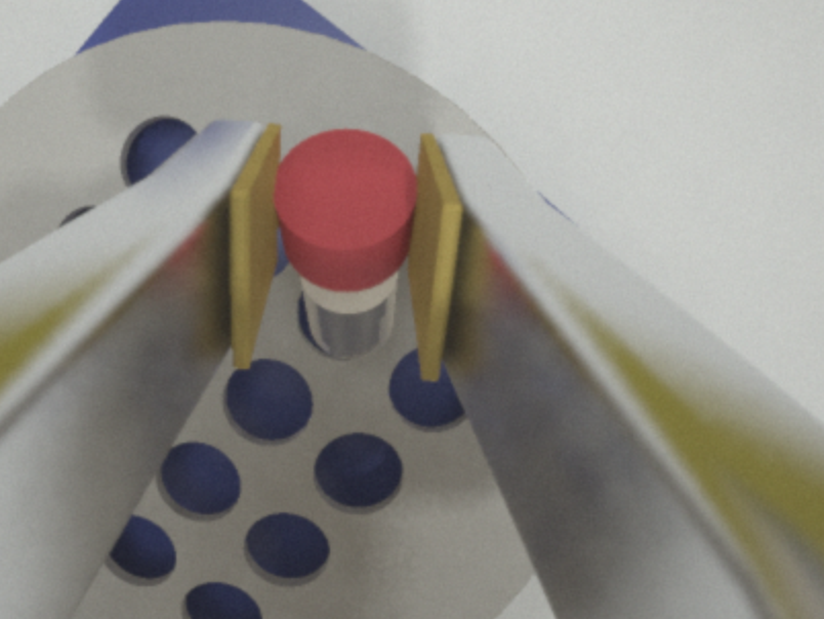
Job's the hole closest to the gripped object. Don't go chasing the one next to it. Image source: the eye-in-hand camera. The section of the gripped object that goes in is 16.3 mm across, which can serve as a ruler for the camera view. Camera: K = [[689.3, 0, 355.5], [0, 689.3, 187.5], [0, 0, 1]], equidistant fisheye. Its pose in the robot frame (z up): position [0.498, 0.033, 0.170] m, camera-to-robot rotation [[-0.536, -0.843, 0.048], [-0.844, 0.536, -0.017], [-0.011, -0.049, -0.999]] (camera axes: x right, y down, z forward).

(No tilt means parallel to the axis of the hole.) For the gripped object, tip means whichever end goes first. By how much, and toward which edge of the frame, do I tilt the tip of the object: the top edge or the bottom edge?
30.4° toward the top edge
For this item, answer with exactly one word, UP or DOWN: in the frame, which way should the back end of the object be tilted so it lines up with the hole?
DOWN
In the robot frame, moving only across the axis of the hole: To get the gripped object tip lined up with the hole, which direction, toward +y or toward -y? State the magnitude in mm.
1.7 mm +y
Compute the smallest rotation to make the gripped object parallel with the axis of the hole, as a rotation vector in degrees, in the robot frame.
[-16, -26, 0]
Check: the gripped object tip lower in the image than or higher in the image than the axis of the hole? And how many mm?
0.1 mm lower
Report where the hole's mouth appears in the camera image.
(342, 314)
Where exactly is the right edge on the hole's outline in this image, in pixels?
(389, 314)
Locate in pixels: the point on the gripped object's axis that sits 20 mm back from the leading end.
(349, 277)
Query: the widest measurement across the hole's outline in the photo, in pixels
94
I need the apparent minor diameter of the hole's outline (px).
92
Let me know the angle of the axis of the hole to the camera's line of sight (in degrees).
7.9
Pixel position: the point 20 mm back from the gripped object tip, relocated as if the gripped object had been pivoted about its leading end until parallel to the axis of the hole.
(349, 338)
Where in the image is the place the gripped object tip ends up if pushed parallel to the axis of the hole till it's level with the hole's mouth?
(352, 315)
